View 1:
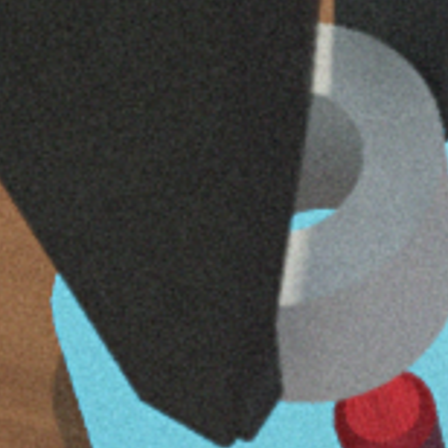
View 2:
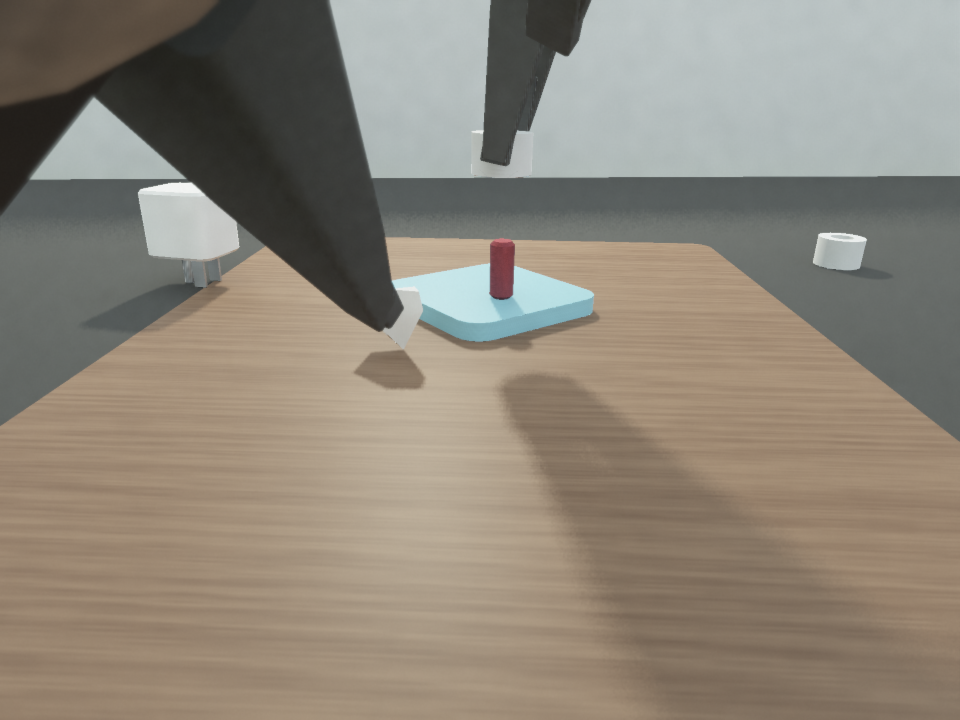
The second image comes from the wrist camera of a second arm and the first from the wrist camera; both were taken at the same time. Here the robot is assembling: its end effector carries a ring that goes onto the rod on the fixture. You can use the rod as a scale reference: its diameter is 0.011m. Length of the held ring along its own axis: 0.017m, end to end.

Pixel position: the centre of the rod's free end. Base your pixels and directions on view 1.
(382, 407)
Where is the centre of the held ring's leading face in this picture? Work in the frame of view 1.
(318, 273)
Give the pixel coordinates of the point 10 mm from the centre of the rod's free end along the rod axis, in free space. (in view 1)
(368, 361)
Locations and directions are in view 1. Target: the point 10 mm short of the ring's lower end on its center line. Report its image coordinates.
(298, 210)
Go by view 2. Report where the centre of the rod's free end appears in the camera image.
(502, 240)
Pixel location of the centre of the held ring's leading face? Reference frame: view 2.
(501, 174)
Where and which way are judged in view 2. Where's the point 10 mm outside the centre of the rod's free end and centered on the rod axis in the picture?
(503, 217)
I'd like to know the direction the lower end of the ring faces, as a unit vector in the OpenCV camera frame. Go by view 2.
[-0.01, 0.92, 0.38]
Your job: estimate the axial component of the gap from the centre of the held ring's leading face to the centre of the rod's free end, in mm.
29 mm
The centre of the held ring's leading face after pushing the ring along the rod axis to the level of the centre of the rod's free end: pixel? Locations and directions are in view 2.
(499, 241)
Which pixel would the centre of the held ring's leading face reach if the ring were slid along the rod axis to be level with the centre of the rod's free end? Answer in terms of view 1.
(364, 417)
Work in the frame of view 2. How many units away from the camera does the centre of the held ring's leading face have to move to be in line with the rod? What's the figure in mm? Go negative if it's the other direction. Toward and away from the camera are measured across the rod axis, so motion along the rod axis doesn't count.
2
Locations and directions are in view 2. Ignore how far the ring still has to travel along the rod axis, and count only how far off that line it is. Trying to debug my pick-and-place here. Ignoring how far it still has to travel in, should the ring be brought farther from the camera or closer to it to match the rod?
Farther
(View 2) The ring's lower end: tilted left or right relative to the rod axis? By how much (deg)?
0°
